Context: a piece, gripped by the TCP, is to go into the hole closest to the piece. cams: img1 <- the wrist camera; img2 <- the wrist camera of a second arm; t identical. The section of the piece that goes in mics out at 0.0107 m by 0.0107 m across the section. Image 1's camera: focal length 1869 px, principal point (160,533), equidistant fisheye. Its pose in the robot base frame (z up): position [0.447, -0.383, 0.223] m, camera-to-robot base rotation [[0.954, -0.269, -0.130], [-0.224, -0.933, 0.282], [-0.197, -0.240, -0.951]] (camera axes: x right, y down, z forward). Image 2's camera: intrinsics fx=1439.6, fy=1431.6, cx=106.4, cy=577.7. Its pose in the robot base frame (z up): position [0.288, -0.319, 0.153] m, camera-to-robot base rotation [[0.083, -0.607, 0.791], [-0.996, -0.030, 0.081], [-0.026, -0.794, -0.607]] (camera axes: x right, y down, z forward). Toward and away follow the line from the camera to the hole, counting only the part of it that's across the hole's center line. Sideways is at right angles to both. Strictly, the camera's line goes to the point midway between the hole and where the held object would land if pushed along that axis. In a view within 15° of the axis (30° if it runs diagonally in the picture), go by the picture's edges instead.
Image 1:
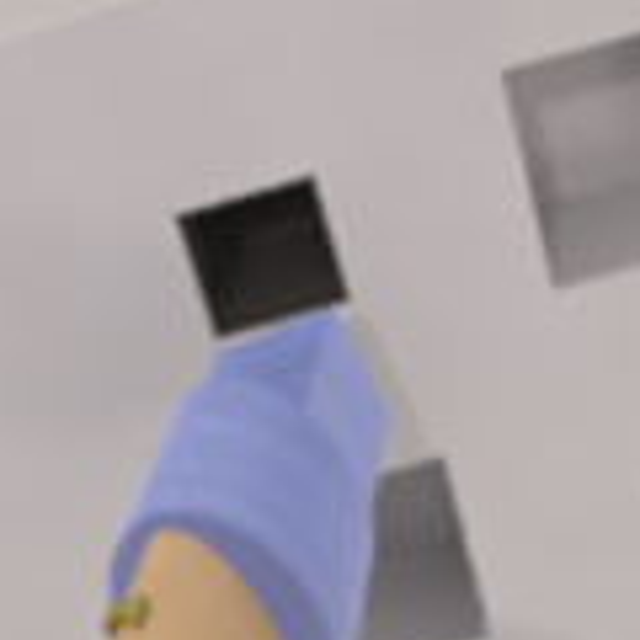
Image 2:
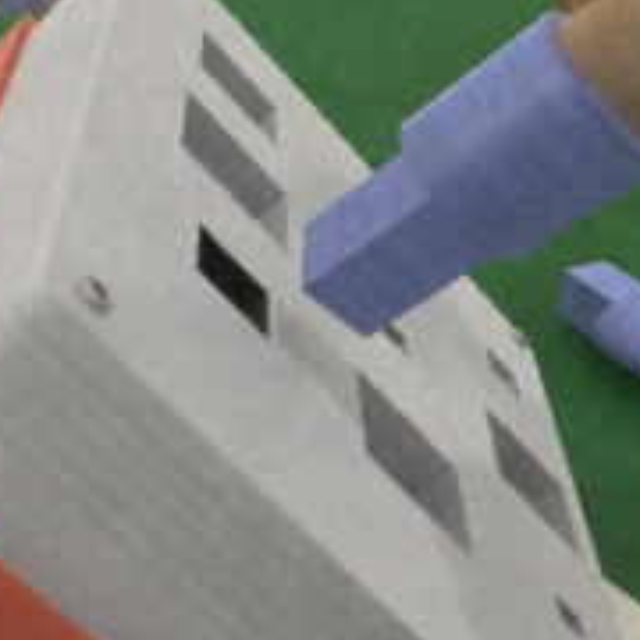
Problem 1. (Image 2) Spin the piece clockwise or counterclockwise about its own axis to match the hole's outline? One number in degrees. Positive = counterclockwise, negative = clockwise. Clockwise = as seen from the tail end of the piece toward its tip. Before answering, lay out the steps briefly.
Across its tip, its midline runs from (302,259) to (362,306)
Matched to the hole, that would run from (303,254) to (362,311)
So it's rolled about 11° counterclockwise
Final answer: -11

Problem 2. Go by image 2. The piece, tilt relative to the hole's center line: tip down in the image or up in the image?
Up

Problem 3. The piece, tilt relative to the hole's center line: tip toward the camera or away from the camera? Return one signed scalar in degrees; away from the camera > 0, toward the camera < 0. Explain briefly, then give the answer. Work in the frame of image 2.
If it were straight, the piece would be seen about 76° from end-on
It's seen about 62° from end-on
Its tail end leans 76 - 62 = 14° toward the camera, so its tip points away from the camera
Final answer: 14

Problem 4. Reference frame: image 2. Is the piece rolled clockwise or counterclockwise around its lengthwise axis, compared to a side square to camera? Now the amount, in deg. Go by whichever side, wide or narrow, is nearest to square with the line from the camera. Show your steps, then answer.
Across its tip, its midline runs from (302,259) to (362,306)
Square to the camera, that would run from (308,246) to (357,319)
So it's rolled about 34° counterclockwise
Final answer: Counterclockwise, 34°

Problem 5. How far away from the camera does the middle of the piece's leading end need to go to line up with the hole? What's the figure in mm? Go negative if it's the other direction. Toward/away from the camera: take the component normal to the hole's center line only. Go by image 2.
-3.4

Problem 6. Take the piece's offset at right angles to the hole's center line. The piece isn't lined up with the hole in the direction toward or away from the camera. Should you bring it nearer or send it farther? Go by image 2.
Nearer
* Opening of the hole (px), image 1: (263,258)
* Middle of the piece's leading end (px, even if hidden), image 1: (305,381)
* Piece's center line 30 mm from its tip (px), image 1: (243,584)
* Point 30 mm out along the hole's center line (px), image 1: (296,422)
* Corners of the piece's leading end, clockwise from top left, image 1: (223,351), (333,308), (386,412), (277,451)
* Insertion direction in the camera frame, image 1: [-0.03, -0.51, 0.86]
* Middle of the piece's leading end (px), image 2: (333,283)
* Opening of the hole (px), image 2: (233,280)
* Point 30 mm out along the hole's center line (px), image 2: (445,104)
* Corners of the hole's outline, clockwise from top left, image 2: (199,223), (268,292), (269,340), (196,268)
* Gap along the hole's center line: 8.0 mm
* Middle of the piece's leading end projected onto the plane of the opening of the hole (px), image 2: (280,325)
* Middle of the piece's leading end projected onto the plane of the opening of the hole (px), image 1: (296,340)
